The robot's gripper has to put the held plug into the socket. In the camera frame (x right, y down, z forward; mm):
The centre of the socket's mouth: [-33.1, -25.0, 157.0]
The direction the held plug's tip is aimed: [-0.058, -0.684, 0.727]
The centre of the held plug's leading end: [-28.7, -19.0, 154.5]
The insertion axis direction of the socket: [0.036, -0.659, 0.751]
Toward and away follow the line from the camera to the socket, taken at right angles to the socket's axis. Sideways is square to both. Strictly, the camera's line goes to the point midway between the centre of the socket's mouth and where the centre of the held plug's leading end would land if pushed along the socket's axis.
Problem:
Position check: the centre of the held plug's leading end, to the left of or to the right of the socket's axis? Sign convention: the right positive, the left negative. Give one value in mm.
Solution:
5
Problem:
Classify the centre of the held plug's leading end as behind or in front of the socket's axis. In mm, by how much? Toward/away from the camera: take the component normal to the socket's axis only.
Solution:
1 mm behind
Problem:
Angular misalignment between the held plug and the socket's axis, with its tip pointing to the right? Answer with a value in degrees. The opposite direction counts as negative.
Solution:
-6
